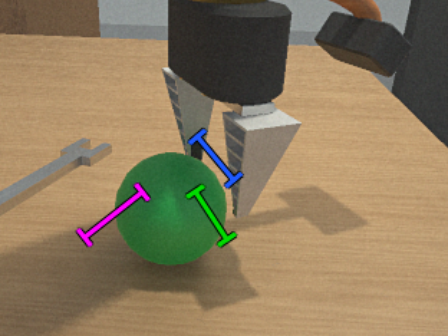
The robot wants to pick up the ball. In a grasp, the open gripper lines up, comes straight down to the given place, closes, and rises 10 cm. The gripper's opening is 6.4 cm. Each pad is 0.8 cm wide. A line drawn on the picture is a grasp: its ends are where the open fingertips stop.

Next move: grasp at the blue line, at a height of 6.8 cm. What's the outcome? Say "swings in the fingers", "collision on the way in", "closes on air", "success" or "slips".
closes on air
